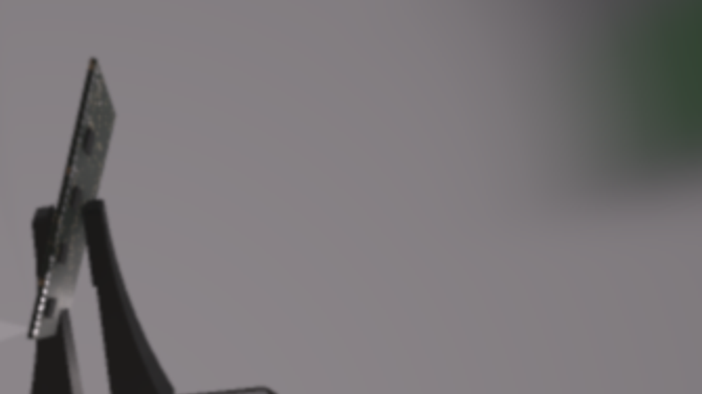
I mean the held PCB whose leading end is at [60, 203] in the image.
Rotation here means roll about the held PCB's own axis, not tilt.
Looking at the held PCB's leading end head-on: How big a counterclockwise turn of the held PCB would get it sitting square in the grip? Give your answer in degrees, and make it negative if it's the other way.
20
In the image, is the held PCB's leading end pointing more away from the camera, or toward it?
toward
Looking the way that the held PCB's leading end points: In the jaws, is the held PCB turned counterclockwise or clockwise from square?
counterclockwise
